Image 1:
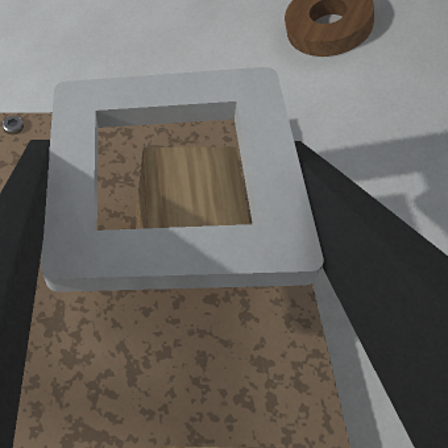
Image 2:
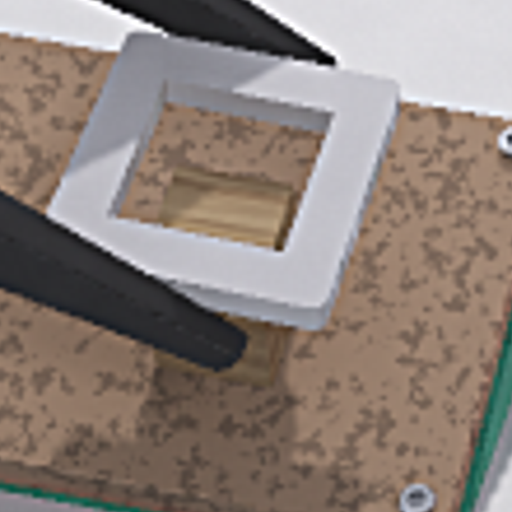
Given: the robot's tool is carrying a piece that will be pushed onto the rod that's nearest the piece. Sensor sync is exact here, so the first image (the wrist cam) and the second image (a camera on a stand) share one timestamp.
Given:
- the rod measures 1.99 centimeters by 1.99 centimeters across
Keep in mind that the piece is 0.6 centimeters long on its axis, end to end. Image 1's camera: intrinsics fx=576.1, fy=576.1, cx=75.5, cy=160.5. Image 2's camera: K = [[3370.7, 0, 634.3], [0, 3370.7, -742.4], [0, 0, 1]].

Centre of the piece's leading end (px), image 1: (169, 178)
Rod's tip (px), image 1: (194, 186)
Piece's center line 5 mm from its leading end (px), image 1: (169, 163)
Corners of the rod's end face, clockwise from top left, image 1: (143, 147), (236, 147), (250, 229), (147, 229)
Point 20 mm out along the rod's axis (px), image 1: (209, 125)
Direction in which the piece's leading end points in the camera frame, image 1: [0.13, 0.60, 0.79]
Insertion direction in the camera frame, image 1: [0.03, 0.58, 0.82]
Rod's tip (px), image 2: (217, 226)
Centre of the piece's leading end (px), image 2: (223, 186)
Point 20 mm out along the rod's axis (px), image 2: (206, 152)
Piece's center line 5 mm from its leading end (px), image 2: (222, 165)
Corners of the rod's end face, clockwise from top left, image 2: (176, 164), (293, 184), (259, 289), (139, 268)
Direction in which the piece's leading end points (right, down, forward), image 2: [-0.05, 0.82, 0.57]
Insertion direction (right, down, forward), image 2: [0.00, 0.77, 0.64]
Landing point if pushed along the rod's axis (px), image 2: (225, 198)
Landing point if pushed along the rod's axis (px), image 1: (168, 187)
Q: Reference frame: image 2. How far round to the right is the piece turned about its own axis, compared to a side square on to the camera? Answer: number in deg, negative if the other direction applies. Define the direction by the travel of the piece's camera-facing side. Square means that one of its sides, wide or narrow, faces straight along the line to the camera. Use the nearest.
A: -19
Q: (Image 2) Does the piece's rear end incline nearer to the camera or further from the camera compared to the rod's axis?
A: Further
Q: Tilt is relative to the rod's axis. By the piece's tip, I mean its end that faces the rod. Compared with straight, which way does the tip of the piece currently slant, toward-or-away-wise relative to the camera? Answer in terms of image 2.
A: Toward the camera
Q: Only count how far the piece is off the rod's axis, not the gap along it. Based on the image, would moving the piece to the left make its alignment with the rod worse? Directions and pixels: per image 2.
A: No
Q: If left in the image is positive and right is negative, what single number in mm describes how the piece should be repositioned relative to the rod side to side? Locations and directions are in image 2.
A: +1.9 mm
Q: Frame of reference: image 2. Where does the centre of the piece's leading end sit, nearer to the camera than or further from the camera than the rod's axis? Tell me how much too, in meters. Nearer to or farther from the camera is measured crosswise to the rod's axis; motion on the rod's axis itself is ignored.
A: Further, 0.0050 m
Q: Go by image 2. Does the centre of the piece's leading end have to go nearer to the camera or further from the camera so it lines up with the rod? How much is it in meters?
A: Nearer, 0.0050 m
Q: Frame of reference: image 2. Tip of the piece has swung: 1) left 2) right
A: 1
